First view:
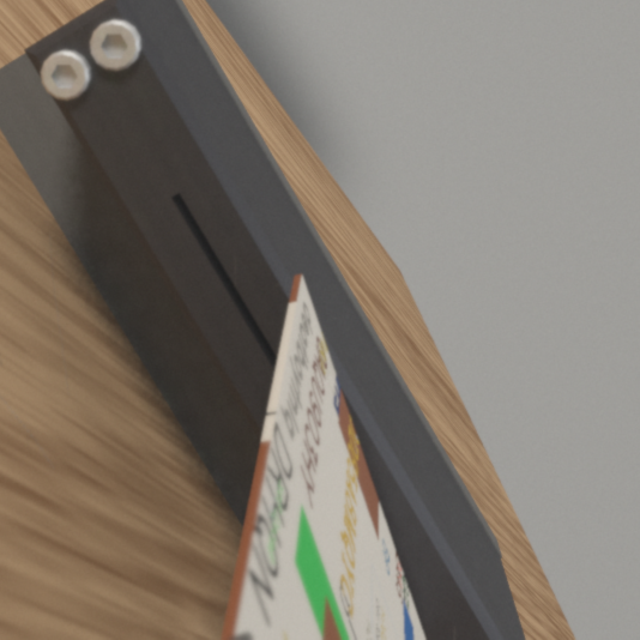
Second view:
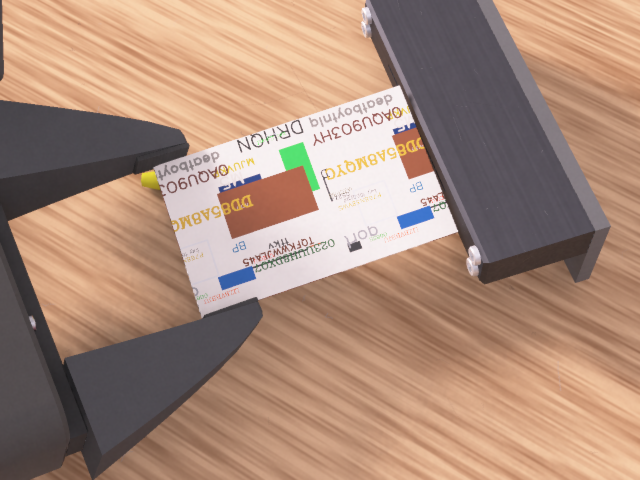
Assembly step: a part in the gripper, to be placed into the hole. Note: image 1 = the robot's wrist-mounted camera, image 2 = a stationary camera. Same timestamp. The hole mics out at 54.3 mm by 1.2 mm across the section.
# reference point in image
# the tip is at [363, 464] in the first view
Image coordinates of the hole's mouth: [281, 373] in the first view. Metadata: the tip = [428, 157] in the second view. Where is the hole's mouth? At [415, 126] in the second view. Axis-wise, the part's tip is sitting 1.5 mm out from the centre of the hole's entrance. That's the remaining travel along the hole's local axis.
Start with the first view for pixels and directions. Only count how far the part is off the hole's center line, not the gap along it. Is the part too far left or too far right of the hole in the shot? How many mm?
Right, 9.6 mm
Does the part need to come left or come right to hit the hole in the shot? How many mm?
Left, 9.6 mm
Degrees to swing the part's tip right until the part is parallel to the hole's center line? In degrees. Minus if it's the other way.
-4.0
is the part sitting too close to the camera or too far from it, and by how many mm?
too far from the camera, 11.9 mm
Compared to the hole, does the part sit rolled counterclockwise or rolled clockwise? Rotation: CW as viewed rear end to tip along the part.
Clockwise
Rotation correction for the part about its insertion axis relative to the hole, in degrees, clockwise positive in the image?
-11.3
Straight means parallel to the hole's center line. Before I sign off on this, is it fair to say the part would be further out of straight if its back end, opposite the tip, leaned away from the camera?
Yes
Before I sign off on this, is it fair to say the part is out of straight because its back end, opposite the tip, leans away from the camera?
Yes
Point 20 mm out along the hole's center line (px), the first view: [278, 450]
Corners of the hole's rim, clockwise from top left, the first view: [175, 204], [183, 200], [383, 536], [375, 539]
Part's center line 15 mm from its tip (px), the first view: [361, 535]
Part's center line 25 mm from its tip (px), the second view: [356, 181]
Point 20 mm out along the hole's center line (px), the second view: [359, 142]
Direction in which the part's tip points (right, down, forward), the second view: [0.94, -0.32, 0.07]
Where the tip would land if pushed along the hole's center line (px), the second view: [432, 156]
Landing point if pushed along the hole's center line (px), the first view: [362, 458]
